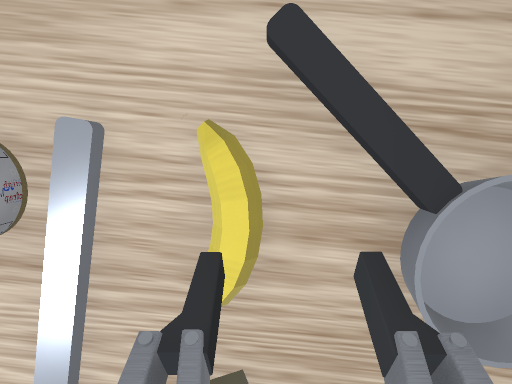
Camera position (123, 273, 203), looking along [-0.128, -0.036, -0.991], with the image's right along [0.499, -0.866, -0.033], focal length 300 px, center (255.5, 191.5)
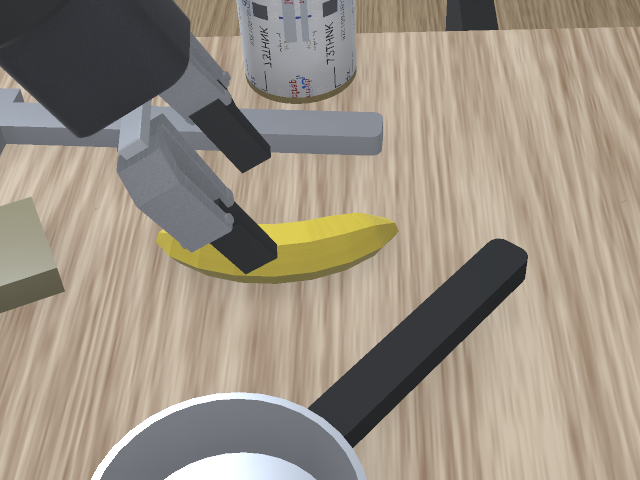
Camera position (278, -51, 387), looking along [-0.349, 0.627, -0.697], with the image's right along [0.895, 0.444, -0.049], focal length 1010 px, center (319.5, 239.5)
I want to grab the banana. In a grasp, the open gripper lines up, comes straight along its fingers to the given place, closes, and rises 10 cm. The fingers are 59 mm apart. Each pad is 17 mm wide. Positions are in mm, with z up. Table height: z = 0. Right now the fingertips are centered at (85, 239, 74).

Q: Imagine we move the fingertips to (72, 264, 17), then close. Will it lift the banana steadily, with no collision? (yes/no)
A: yes

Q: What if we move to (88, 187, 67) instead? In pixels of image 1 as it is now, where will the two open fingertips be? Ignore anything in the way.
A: (323, 307) and (449, 308)

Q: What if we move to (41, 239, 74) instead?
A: (178, 342) and (305, 343)

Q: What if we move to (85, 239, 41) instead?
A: (231, 243) and (338, 242)

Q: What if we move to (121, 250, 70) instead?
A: (241, 182) and (376, 180)
